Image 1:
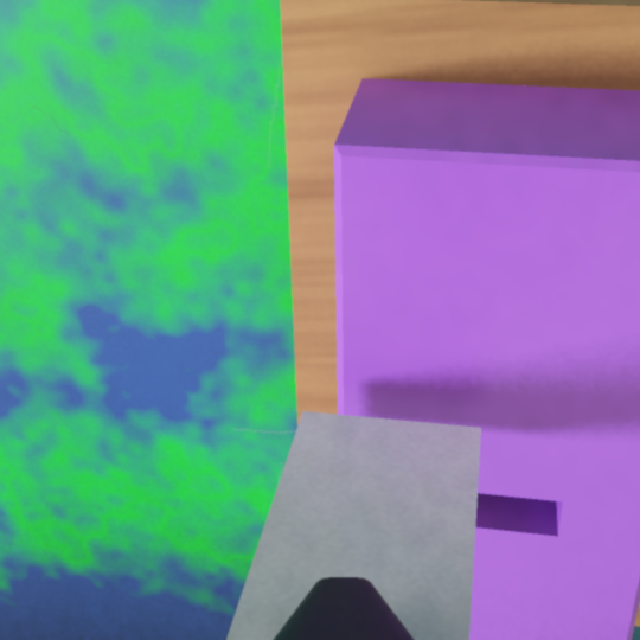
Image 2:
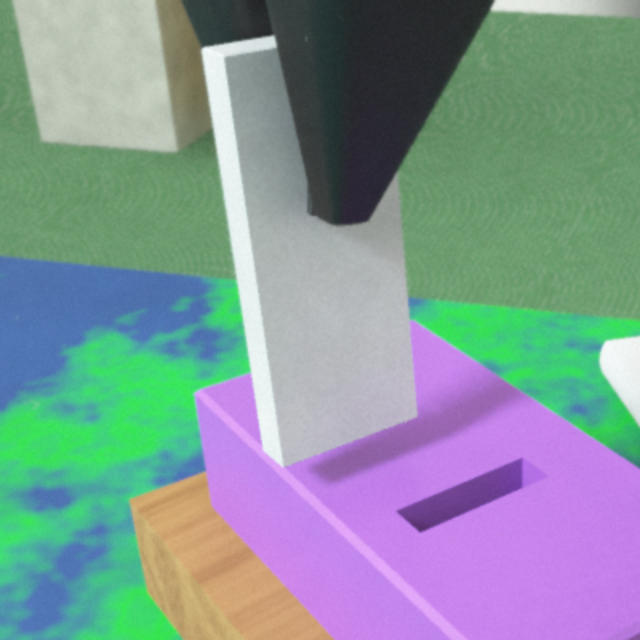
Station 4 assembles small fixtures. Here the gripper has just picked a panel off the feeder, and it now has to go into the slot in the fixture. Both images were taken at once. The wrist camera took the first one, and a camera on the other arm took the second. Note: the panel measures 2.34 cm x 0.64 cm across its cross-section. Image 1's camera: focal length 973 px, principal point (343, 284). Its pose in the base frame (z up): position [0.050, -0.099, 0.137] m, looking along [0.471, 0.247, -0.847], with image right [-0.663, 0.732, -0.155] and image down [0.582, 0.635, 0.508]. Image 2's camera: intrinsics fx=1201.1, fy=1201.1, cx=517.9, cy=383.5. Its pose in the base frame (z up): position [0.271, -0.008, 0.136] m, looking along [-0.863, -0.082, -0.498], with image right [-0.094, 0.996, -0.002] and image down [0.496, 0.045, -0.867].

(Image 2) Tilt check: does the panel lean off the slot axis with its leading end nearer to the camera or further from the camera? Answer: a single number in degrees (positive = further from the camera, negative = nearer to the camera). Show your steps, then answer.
If it were straight, the panel would be seen about 58° from end-on
It's seen about 61° from end-on
Its tail end leans 61 - 58 = 3° further from the camera, so its leading end points nearer to the camera
Answer: -3
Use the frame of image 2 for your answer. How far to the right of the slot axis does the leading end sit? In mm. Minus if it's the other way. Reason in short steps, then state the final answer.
Leading end at (342, 434), slot at (473, 493)
Gap along the axis ≈ 6.5 mm
Pushed straight in, it lands at (345, 469)
Its miss has a component of 126.8 px to the left
Scale that way ≈ 6.54 px/mm
Offset = 126.8 / 6.54 = 19.4 mm
Answer: -19.4
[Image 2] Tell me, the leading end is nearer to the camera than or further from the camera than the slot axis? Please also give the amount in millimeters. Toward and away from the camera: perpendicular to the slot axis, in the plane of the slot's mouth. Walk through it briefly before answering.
Image 2: leading end at (342, 434), slot at (473, 493)
Image 1: leading end at (390, 438), slot at (477, 510)
Let g be the gap along the axis, d the offset away from image 2's camera, and s the offset to the right in image 2
s ≈ -19.4 mm
In image 2 it looks 9.6 mm out along the axis: 0.82 g + 0.57 d + 0.04 s = 9.6
In image 1 it looks -8.3 mm out along the axis: 0.69 g - 0.61 d + 0.38 s = -8.3
Solving: g = 6.5 mm, d = 8.9 mm
Answer: Further, 8.9 mm
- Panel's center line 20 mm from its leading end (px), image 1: (370, 543)
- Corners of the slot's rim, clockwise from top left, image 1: (396, 484), (562, 501), (557, 536), (395, 519)
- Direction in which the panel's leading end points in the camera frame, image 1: [0.16, -0.46, 0.87]
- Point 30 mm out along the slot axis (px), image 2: (469, 315)
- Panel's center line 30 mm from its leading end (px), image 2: (320, 250)
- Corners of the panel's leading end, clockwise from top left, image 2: (263, 451), (396, 403), (417, 417), (283, 468)
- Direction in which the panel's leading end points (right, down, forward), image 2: [0.03, 0.89, 0.46]
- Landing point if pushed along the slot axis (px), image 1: (396, 407)
